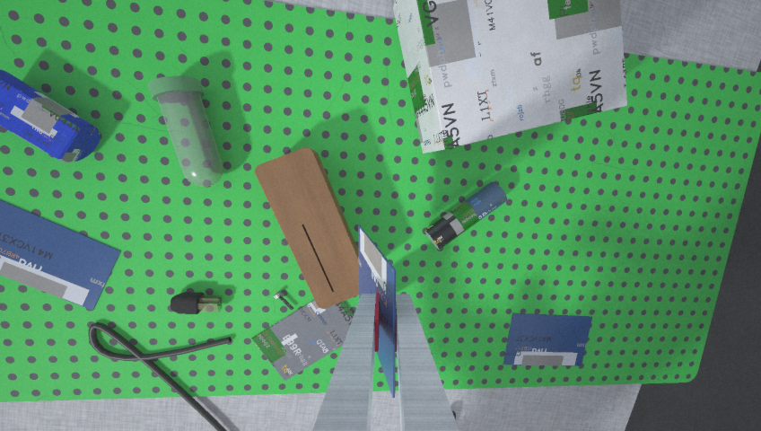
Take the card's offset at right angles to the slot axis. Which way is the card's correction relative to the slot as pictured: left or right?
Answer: Left
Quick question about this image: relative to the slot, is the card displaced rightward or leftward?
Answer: It's displaced rightward.
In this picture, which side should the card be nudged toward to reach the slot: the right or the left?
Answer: It should be nudged toward the left.
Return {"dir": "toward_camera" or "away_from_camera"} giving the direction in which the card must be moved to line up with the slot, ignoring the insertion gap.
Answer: {"dir": "away_from_camera"}
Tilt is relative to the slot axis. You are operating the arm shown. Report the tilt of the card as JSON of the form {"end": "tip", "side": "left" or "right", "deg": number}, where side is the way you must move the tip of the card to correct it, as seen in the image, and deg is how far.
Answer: {"end": "tip", "side": "right", "deg": 6}
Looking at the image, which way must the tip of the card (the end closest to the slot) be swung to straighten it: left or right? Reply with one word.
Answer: right
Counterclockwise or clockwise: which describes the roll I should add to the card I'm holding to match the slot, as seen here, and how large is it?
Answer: Counterclockwise, 21°.
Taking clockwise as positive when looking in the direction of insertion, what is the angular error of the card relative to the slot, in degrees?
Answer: 21°
